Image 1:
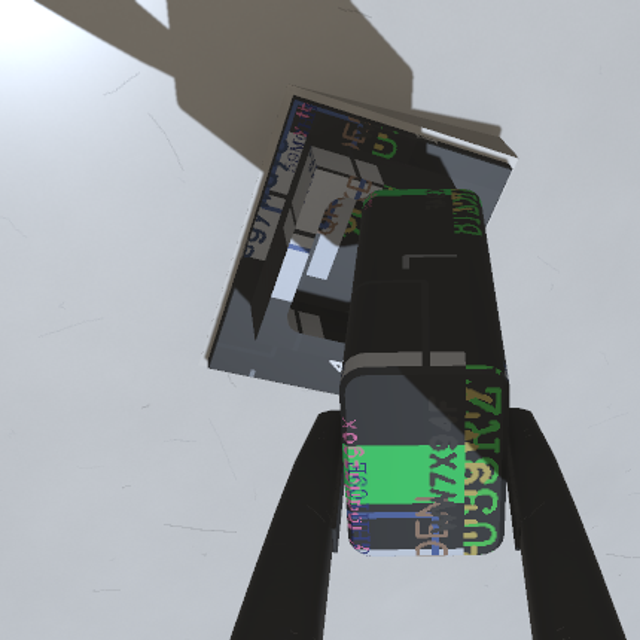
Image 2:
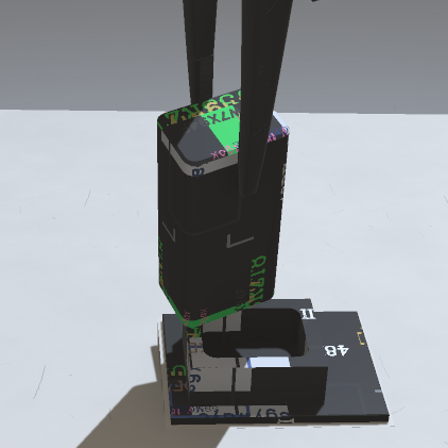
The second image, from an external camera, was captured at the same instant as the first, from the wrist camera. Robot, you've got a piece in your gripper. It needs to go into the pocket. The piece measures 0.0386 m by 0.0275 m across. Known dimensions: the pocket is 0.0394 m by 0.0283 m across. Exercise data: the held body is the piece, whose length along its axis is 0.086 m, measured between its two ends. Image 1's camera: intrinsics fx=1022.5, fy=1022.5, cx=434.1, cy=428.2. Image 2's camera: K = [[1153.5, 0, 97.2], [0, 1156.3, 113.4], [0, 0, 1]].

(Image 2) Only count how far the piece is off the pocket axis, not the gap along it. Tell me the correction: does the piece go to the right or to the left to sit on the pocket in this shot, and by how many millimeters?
To the right, 14.8 millimeters

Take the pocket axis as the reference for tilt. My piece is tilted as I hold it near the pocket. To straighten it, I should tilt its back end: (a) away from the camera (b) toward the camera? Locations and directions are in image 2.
a

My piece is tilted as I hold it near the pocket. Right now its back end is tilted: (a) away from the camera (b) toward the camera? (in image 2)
b

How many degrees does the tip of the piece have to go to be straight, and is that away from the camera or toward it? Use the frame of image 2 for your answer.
12.9°, toward the camera

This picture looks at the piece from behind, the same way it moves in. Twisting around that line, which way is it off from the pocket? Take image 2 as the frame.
Counterclockwise.

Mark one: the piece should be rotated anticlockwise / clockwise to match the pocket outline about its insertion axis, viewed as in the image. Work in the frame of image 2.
clockwise

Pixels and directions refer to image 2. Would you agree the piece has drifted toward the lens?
No
